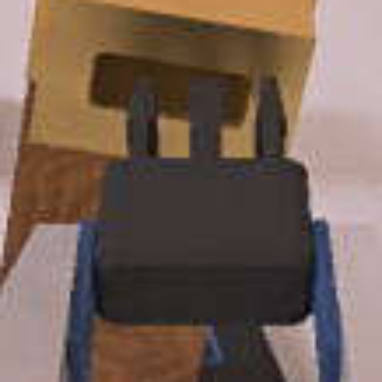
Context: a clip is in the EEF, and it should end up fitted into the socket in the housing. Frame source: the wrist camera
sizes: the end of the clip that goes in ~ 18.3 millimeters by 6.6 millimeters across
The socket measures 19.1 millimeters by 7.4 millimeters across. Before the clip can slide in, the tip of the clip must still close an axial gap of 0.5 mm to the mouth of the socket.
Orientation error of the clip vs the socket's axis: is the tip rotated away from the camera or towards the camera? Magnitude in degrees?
Towards, 3.8°

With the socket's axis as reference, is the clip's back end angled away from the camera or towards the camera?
Away

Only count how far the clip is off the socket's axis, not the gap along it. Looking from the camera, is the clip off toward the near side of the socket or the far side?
Far side

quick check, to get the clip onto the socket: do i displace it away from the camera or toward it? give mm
toward the camera, 1.0 mm

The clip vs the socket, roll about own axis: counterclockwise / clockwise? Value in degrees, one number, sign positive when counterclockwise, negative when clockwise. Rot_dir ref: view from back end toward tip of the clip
10.5

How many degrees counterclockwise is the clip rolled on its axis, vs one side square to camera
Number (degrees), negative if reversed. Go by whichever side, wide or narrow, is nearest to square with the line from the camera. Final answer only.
0.8

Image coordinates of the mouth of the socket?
(170, 91)

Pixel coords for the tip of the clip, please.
(207, 101)

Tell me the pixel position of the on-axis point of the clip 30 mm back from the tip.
(204, 251)

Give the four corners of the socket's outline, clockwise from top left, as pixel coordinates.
(95, 50), (254, 76), (242, 130), (86, 105)

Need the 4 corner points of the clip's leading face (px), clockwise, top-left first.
(137, 76), (277, 77), (275, 125), (138, 124)

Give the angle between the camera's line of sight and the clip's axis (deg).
31.5°

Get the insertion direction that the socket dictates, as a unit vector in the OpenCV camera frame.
[0.00, -0.52, 0.85]

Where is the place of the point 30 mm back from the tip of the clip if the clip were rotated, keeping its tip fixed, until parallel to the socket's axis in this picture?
(207, 236)

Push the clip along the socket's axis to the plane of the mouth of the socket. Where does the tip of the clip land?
(207, 99)

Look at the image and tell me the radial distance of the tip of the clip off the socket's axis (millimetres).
4.6 mm
